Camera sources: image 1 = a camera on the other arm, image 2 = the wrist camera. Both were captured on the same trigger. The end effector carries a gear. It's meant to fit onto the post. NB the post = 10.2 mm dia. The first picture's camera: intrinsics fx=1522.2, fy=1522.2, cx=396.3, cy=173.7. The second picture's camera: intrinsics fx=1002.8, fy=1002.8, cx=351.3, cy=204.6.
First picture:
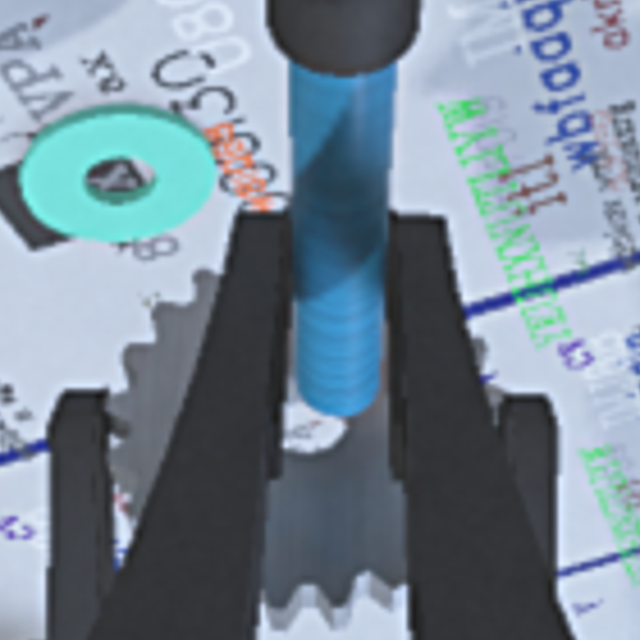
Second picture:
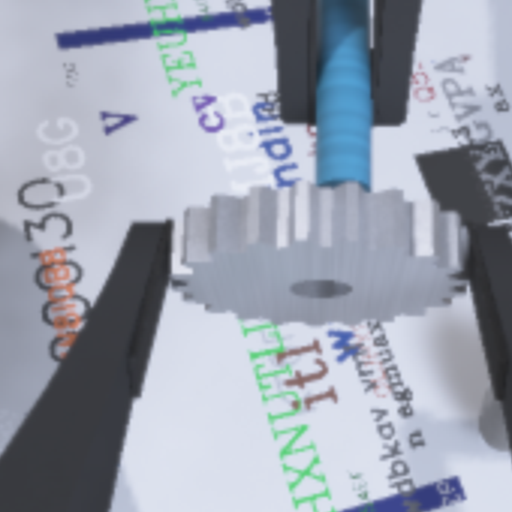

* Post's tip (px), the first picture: [337, 380]
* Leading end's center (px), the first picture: [306, 412]
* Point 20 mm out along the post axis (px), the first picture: [336, 454]
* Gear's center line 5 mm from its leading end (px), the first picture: [306, 427]
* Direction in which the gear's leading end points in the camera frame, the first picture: [0.04, -0.54, -0.84]
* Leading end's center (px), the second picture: [320, 237]
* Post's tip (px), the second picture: [343, 192]
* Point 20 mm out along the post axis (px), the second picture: [343, 298]
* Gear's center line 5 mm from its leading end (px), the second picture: [320, 265]
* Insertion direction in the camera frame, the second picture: [0.00, -0.90, 0.44]
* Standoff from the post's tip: 8.8 mm
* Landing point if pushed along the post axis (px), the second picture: [321, 192]
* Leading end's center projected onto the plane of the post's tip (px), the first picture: [305, 377]
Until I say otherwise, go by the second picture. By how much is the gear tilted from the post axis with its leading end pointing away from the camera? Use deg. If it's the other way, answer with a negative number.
-4.9
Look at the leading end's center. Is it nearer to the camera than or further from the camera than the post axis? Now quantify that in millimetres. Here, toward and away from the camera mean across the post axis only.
Further, 0.2 mm
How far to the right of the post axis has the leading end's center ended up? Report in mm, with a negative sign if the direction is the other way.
-3.9
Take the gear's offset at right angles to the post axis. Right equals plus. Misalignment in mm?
-3.9 mm
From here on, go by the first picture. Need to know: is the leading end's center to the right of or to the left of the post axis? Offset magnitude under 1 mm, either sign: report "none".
Left
